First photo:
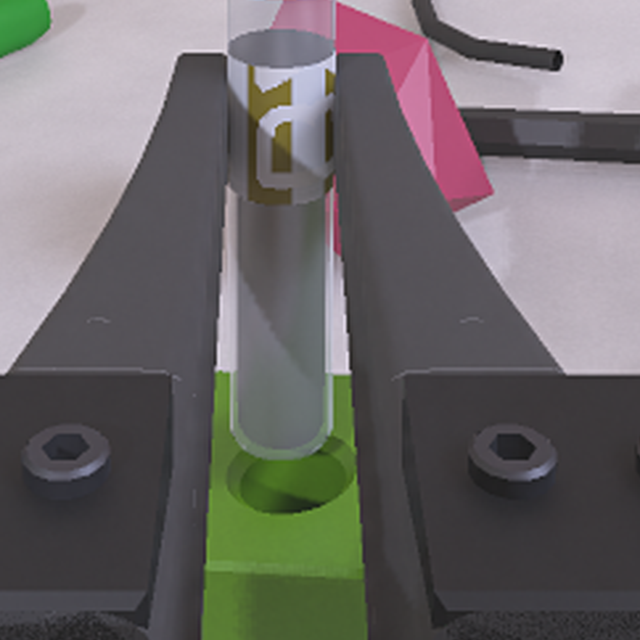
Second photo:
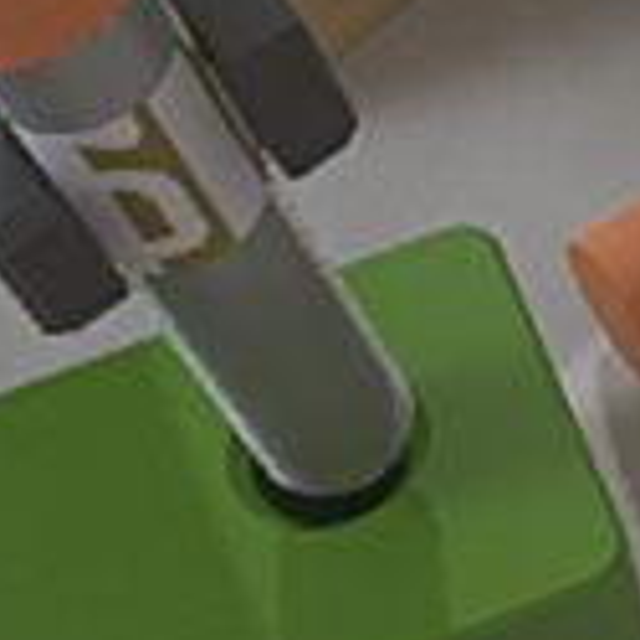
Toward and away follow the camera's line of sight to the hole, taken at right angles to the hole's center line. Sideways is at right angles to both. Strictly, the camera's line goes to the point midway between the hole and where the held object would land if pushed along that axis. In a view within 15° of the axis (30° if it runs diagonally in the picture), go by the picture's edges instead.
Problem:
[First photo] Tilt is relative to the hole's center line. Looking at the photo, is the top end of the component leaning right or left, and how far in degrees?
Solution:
Right, 7°
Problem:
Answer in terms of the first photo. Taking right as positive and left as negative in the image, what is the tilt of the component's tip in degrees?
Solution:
-7°
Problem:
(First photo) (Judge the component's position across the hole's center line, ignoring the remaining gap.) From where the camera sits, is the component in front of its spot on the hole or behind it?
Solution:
behind
